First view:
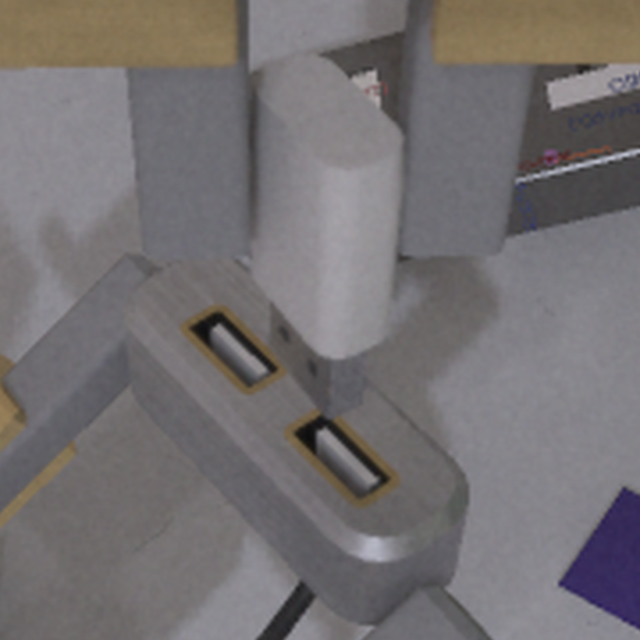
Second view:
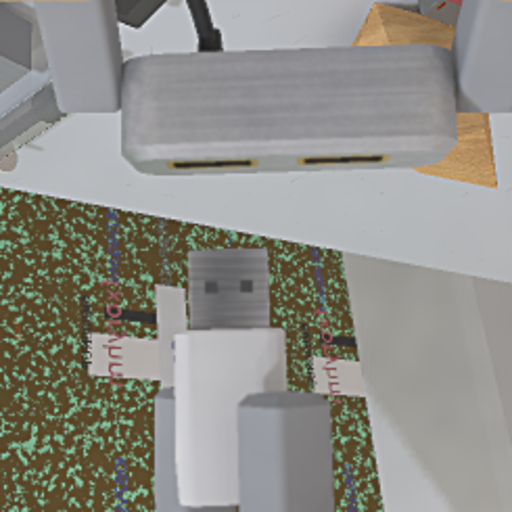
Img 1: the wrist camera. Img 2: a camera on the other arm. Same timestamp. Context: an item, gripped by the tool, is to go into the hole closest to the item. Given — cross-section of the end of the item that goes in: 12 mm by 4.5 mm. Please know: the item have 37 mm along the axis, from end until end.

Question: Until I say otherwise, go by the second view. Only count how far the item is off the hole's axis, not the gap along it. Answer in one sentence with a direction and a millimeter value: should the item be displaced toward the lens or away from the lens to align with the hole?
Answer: It should be displaced 3 mm away from the lens.

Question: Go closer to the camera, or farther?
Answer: Farther.

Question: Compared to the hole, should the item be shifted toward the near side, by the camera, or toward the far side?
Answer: Toward the far side, 3 mm.

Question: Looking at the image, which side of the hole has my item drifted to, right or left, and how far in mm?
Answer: Right, 2 mm
